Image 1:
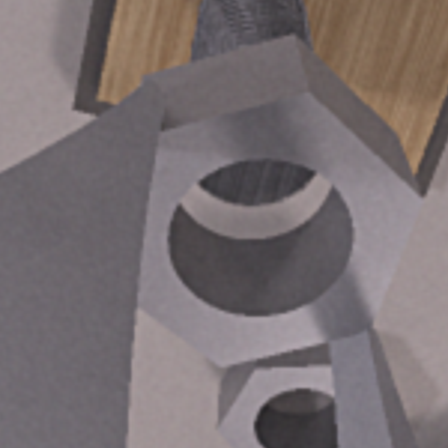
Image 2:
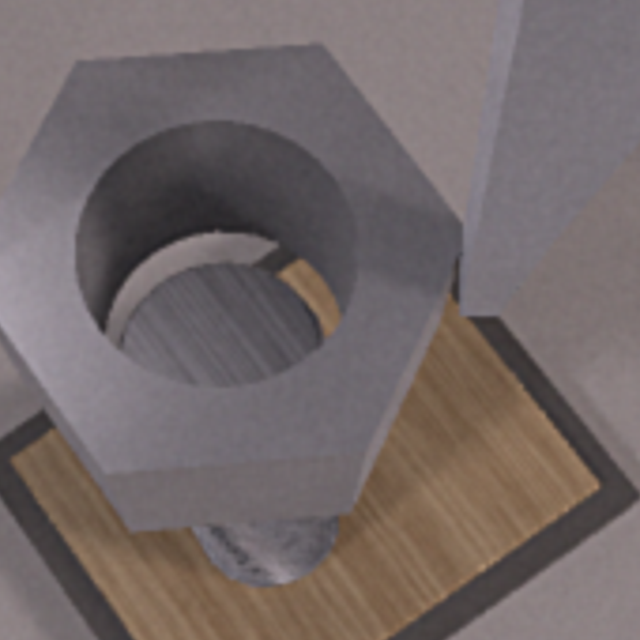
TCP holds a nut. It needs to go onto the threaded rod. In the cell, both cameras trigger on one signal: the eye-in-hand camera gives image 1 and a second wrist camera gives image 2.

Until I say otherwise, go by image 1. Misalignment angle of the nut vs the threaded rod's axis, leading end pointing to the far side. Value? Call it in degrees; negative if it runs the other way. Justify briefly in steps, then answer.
Leading end at (253, 170)
20 mm back along its center line: (260, 240)
If it were straight, that would be at (252, 232)
The difference has a component of 7.7 px to the far side
At about 6.57 px/mm, that's 7.7 / 6.57 = 1.2 mm
Its rear end leans asin(1.2 / 20) = 3° that way, so its leading end points to the near side
Answer: -3
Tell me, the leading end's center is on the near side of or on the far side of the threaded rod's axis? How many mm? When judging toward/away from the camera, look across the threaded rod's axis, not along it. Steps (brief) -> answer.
Image 1: leading end at (253, 170), threaded rod at (252, 143)
Image 2: leading end at (225, 344), threaded rod at (219, 358)
Let g be the gap along the axis, d the offset away from image 1's camera, and s the offset to the right in image 1
s ≈ 0.1 mm
In image 1 it looks 4.0 mm out along the axis: 0.39 g + 0.92 d = 4.0
In image 2 it looks 1.2 mm out along the axis: 0.39 g - 0.77 d + 0.51 s = 1.2
Solving: g = 6.3 mm, d = 1.7 mm
Answer: Far side, 1.7 mm
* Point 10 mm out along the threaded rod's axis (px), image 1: (252, 170)
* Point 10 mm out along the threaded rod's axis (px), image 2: (207, 321)
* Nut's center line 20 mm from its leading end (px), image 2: (217, 253)
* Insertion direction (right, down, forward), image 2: [0.06, 0.16, 0.99]
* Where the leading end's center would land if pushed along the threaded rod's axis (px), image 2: (231, 366)
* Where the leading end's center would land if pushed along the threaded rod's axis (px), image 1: (253, 153)
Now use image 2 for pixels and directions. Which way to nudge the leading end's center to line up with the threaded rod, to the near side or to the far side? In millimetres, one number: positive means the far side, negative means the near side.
1.3
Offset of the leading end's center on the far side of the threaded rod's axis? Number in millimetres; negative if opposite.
-1.3
